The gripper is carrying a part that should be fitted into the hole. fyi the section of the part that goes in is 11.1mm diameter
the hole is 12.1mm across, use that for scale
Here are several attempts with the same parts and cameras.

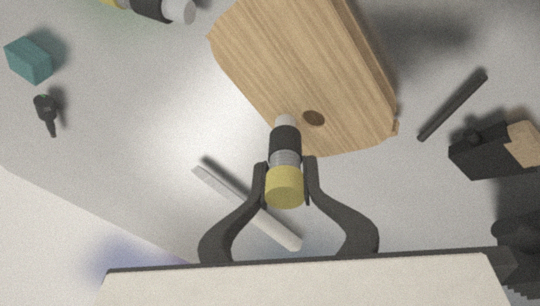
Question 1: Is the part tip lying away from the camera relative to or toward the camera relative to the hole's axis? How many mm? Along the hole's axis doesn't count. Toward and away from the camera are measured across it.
7.4 mm away

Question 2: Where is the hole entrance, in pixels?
(312, 120)

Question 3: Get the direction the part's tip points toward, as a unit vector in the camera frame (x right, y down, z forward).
[0.04, -0.73, 0.68]

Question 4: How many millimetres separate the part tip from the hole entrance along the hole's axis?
2.5 mm

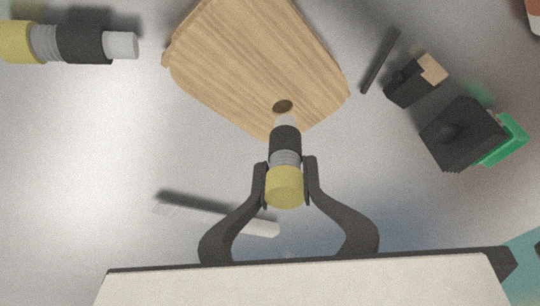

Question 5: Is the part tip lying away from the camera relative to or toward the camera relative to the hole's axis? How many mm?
2.4 mm toward

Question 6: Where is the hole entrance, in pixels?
(283, 108)

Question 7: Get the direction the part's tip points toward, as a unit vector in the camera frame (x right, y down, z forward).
[0.04, -0.73, 0.68]

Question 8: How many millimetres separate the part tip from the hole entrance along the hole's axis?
12.5 mm

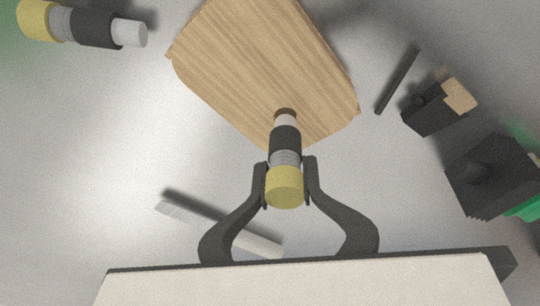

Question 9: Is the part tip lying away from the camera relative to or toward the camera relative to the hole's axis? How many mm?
0.0 mm

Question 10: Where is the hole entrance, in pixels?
(285, 117)

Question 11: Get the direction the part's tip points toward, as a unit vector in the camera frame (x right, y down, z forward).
[0.04, -0.73, 0.68]

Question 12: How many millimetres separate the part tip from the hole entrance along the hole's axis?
3.8 mm

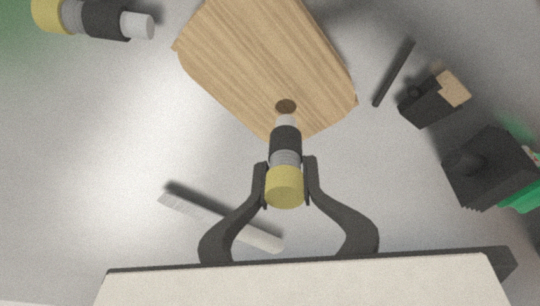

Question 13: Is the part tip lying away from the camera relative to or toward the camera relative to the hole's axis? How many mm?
0.1 mm toward

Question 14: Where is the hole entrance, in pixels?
(285, 108)

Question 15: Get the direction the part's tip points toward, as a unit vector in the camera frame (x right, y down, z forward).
[0.05, -0.72, 0.69]

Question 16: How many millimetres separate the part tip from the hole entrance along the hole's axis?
11.7 mm

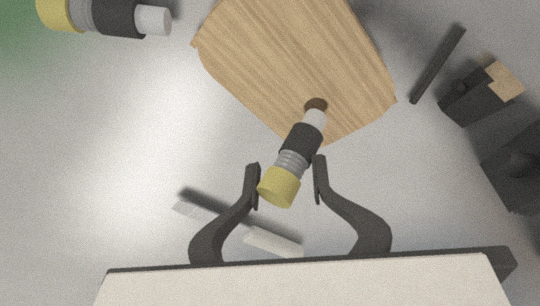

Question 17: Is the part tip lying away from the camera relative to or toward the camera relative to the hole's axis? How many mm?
1.6 mm away

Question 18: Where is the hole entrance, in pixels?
(316, 108)

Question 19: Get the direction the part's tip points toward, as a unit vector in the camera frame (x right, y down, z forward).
[0.46, -0.78, 0.42]

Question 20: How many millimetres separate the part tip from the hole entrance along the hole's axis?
4.2 mm

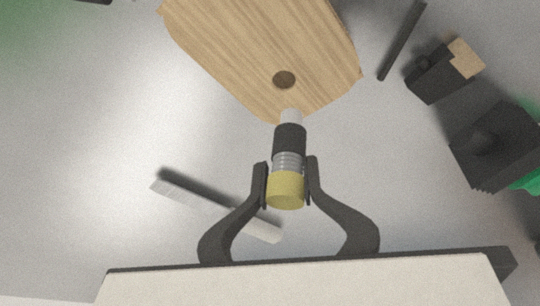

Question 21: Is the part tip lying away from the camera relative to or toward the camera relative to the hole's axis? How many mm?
11.4 mm away

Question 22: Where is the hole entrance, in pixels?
(284, 81)

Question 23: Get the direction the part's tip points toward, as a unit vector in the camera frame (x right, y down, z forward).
[0.10, -0.84, 0.53]

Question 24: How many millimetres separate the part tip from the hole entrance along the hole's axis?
12.4 mm

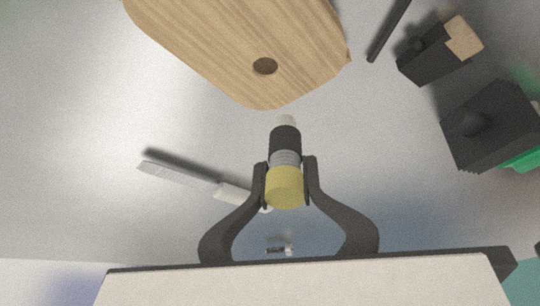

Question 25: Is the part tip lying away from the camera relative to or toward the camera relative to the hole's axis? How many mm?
26.0 mm away

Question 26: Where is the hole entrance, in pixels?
(265, 68)

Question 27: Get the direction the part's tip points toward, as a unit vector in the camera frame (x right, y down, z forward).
[0.04, -0.73, 0.68]

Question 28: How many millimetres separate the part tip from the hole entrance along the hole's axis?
11.1 mm

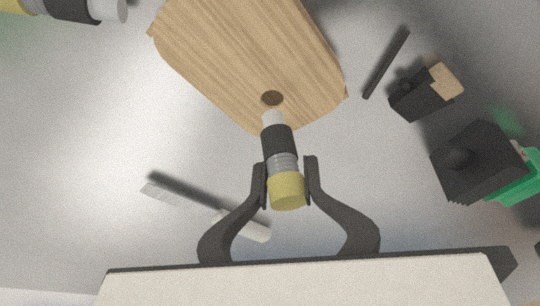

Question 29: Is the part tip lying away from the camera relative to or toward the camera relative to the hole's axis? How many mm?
2.6 mm away

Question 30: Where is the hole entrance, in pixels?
(272, 100)

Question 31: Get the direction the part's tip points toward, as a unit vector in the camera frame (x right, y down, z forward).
[-0.14, -0.84, 0.53]

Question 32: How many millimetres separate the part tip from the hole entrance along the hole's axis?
9.4 mm
